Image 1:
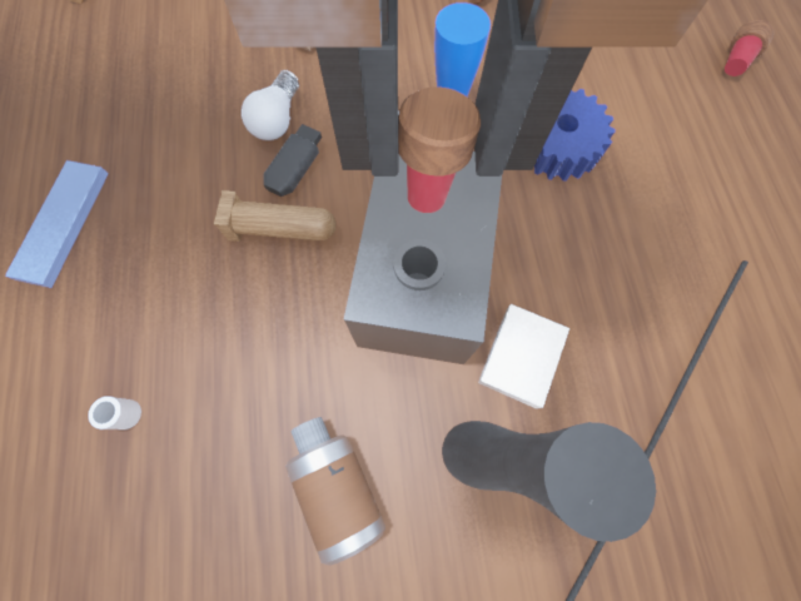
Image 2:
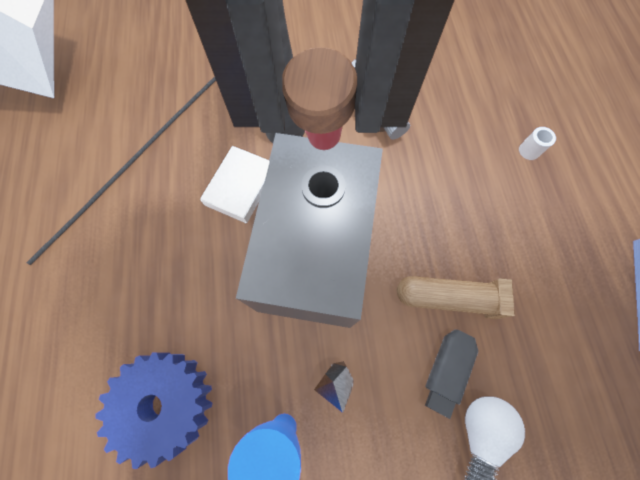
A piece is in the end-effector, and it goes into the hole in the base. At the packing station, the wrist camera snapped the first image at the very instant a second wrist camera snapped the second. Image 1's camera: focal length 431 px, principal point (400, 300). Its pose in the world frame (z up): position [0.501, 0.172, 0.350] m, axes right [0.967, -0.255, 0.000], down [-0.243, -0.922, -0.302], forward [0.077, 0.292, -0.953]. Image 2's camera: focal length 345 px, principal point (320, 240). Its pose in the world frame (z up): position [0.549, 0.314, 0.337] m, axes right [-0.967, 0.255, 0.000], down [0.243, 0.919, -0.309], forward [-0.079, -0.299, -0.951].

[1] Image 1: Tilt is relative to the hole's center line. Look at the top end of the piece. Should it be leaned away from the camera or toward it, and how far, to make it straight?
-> Toward the camera, 8.8 degrees

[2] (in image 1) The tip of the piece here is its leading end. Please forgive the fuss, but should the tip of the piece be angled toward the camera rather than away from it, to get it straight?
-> No

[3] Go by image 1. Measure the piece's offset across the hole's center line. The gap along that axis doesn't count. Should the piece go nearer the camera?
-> Yes

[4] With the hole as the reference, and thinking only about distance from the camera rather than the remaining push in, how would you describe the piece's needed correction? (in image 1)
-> Closer to the camera

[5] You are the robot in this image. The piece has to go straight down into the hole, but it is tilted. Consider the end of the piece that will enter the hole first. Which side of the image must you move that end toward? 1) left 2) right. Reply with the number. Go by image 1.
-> 2
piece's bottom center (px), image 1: (426, 197)
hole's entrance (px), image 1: (419, 262)
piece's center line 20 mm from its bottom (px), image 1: (434, 151)
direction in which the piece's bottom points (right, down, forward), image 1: [-0.06, 0.44, 0.90]
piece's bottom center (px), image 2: (324, 134)
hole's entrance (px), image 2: (323, 184)
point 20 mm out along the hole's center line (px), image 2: (323, 164)
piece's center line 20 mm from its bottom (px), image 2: (321, 104)
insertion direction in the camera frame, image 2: [0.00, 0.31, 0.95]
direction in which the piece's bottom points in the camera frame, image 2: [0.06, 0.17, 0.98]
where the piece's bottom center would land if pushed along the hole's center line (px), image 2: (323, 190)
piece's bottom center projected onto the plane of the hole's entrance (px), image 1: (420, 255)
